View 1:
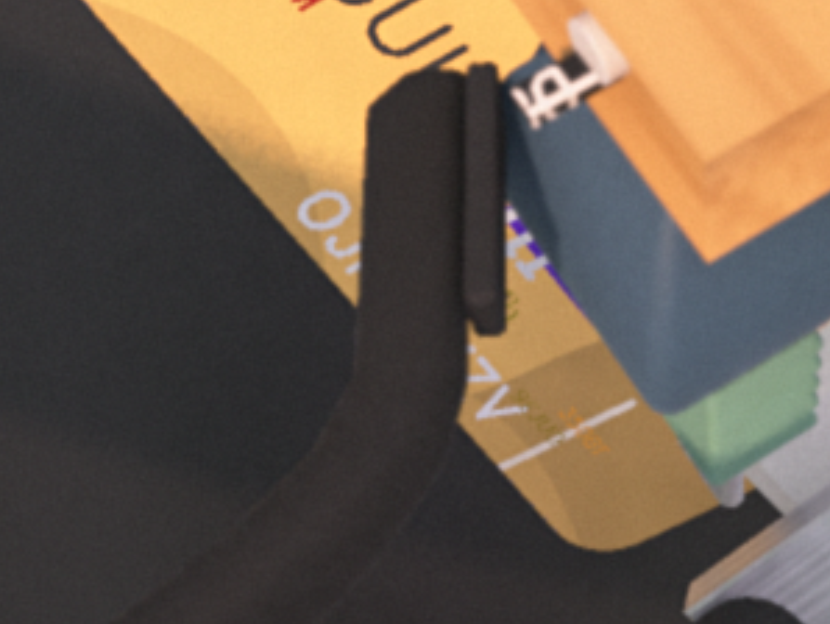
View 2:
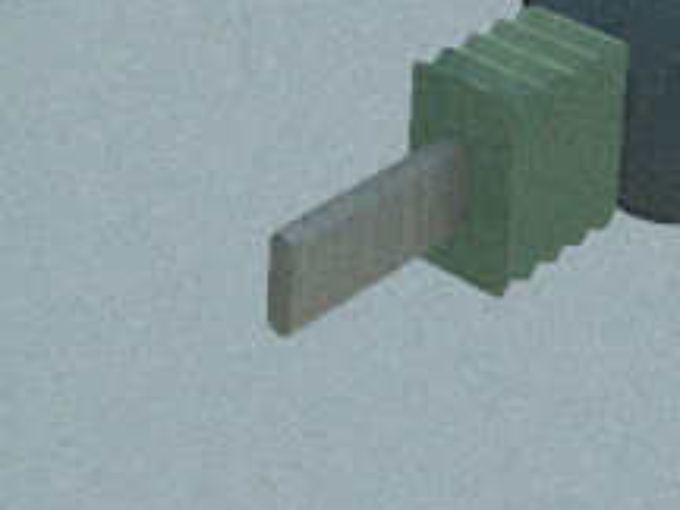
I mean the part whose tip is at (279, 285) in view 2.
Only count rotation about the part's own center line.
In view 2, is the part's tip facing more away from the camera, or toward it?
toward

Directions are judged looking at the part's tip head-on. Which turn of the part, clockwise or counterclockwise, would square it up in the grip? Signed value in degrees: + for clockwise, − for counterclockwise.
-30
